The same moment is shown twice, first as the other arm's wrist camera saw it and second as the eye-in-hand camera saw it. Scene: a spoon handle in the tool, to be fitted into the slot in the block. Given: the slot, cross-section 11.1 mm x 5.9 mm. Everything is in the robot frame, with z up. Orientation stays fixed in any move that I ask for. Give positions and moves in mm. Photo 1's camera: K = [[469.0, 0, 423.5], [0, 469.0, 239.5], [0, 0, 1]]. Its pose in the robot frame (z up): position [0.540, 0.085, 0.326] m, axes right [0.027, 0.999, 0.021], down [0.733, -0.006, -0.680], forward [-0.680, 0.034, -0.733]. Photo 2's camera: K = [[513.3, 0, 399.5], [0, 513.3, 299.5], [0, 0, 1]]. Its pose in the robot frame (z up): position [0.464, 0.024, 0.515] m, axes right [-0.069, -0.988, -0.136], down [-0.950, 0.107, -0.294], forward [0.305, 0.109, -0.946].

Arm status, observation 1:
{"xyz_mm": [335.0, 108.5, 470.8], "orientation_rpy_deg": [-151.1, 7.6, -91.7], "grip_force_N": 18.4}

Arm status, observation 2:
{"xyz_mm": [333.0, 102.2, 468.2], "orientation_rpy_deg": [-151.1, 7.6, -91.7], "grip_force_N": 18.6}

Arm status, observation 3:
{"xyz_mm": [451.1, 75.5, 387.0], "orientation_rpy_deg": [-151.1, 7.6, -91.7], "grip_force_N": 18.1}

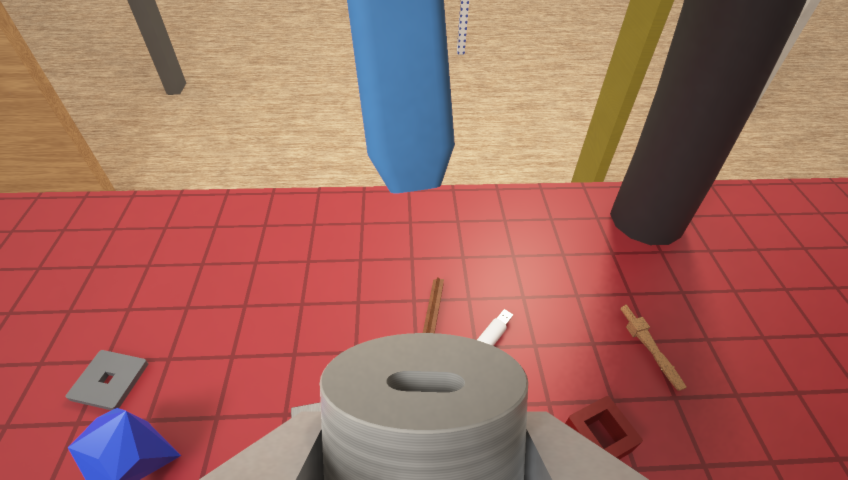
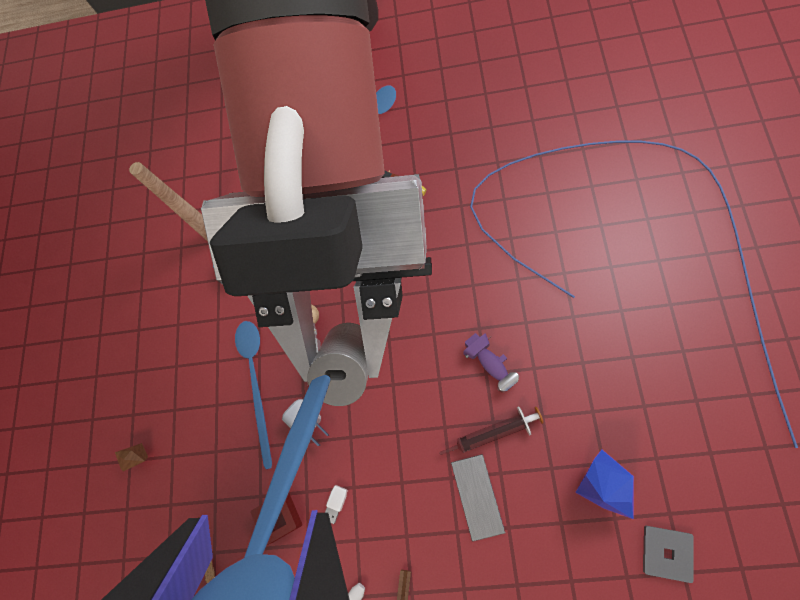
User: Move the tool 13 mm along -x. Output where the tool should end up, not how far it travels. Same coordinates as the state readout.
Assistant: [438.1, 75.5, 387.0]

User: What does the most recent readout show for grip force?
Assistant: 18.1 N

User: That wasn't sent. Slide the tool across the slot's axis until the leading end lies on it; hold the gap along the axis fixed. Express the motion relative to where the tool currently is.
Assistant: [-10.3, 1.6, -7.5]
